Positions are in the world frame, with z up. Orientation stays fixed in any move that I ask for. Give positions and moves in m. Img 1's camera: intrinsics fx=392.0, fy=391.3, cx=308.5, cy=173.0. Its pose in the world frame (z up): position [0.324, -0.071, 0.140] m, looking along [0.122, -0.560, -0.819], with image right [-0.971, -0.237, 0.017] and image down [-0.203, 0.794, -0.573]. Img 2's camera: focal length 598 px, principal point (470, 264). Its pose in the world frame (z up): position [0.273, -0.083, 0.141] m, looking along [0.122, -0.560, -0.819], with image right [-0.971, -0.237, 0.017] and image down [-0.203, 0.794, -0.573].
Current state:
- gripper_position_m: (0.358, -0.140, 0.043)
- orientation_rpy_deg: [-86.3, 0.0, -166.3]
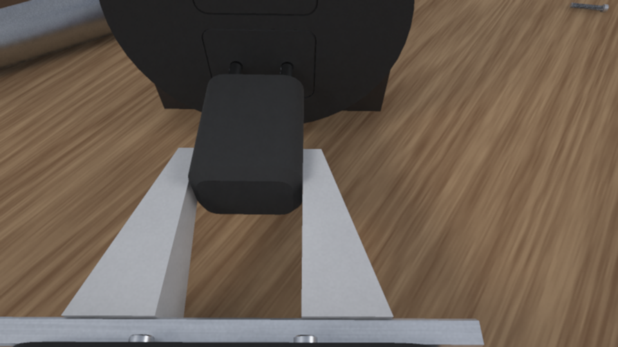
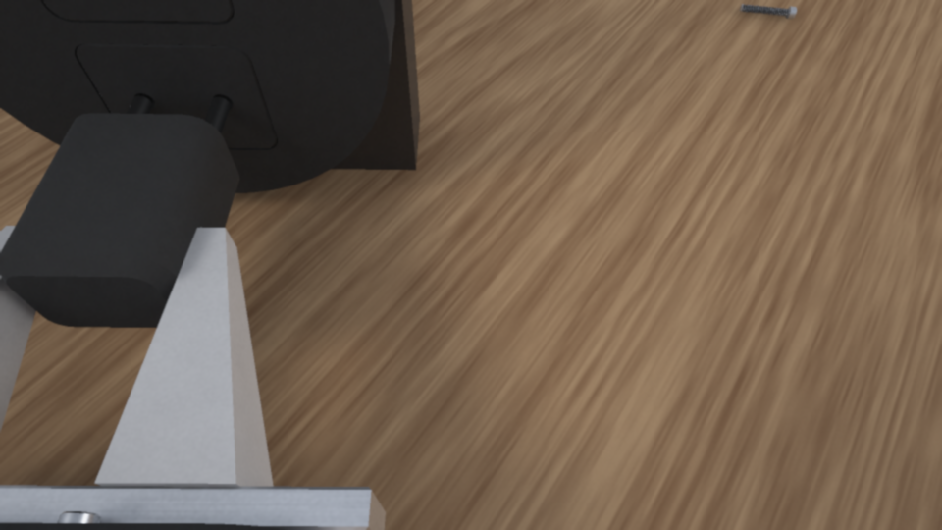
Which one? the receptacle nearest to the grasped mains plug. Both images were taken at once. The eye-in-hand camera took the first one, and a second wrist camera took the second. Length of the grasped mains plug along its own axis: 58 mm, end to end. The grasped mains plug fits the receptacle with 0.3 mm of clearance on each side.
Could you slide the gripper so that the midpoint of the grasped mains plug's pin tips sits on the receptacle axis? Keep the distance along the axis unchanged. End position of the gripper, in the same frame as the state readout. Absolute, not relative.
(0.358, -0.140, 0.043)
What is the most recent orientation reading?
[-86.3, 0.0, -166.3]
